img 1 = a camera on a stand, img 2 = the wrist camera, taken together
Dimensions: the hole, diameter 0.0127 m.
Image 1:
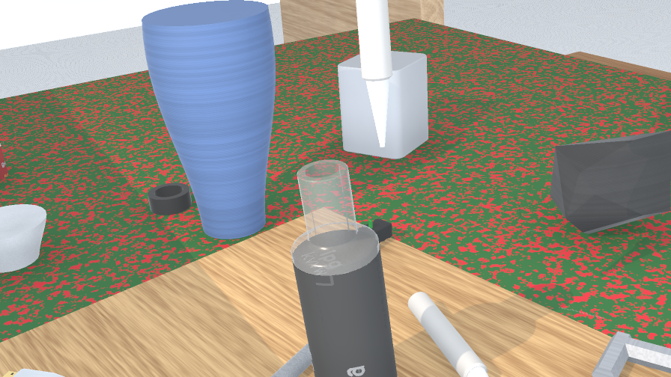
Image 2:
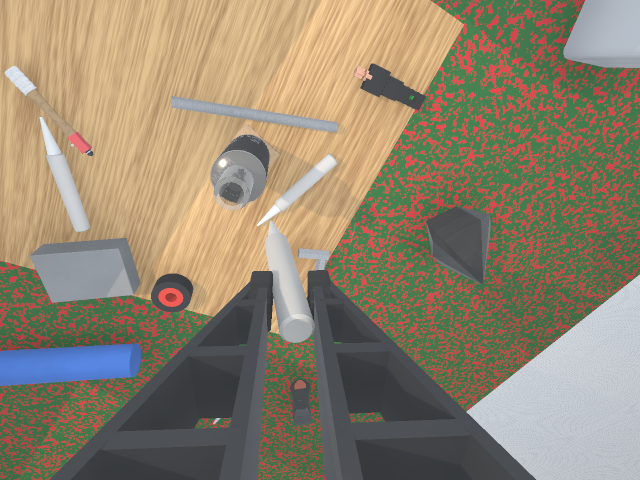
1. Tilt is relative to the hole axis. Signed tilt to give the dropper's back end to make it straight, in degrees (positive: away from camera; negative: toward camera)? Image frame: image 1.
-6°
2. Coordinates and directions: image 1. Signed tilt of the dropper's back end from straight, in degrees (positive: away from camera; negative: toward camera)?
+6°
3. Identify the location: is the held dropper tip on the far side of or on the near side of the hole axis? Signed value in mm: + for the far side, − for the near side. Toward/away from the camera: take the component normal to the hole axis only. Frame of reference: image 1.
10.9
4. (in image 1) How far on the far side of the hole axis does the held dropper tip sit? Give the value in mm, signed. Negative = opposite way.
10.9
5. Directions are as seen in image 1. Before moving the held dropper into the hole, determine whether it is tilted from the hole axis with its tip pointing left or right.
Left
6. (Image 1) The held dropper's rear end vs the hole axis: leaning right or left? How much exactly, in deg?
3° right
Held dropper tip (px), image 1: x=382, y=146
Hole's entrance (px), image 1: x=322, y=169
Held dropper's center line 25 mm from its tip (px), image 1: x=377, y=79
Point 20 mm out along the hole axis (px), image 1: x=313, y=117
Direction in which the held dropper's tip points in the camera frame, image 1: [0.10, 0.94, 0.33]
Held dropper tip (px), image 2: x=271, y=222
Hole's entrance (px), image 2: x=231, y=194
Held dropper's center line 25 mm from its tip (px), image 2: x=276, y=242
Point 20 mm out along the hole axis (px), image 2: x=225, y=207
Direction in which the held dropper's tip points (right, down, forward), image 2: [-0.19, -0.41, 0.89]
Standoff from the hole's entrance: 1.0 mm
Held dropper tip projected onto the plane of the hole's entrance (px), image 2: x=271, y=221
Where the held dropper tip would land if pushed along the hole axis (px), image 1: x=382, y=149
